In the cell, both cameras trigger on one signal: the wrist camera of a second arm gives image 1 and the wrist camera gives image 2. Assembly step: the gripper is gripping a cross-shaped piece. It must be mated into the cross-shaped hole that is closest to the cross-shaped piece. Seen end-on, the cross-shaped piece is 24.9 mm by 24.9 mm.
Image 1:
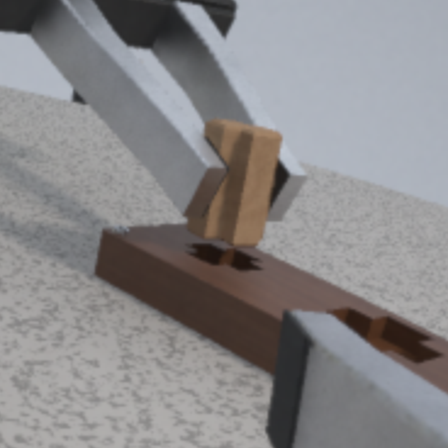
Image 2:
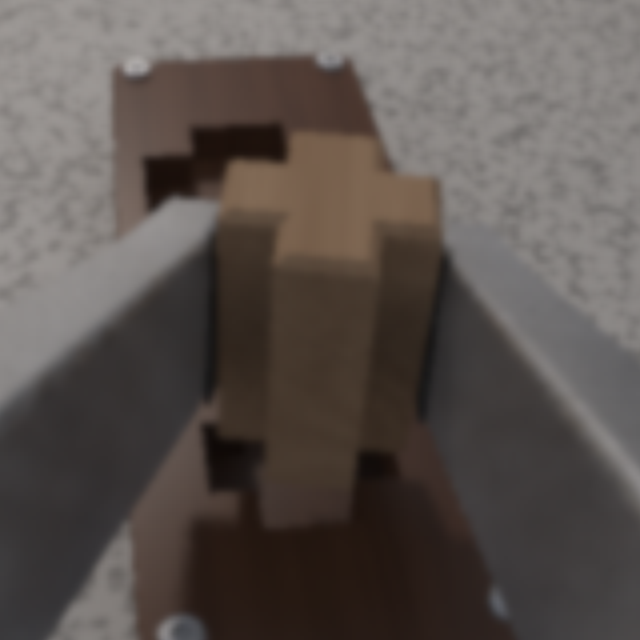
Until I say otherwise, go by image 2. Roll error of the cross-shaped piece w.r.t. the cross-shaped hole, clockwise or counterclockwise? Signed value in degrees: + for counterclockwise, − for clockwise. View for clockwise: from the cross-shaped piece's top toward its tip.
-13

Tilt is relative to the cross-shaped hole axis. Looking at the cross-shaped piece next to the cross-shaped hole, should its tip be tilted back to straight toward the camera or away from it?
Its tip should be tilted back toward the camera.

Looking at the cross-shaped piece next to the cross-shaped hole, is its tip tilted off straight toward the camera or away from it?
Its tip is tilted off away from the camera.

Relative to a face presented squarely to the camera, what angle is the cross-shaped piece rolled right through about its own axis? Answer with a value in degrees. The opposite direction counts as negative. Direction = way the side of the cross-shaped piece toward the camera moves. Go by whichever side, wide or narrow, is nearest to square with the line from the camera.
0

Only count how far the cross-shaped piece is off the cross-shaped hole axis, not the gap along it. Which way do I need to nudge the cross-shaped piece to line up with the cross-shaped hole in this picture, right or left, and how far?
Left, 2 mm
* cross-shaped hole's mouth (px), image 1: (224, 256)
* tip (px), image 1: (224, 237)
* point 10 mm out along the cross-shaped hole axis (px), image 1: (230, 229)
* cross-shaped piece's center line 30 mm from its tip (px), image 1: (240, 151)
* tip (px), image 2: (314, 418)
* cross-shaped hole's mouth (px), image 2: (299, 449)
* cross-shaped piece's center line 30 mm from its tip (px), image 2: (328, 252)
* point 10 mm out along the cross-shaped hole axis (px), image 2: (302, 400)
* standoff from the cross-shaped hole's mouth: 7 mm
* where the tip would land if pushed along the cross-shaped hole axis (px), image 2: (311, 452)
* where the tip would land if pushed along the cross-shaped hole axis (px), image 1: (219, 256)

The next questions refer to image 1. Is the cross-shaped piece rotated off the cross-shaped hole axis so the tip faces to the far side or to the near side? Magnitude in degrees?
near side, 2°

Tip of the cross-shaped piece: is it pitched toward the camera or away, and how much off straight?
Toward, 2°

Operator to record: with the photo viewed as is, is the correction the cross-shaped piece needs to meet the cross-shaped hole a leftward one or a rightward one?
Rightward
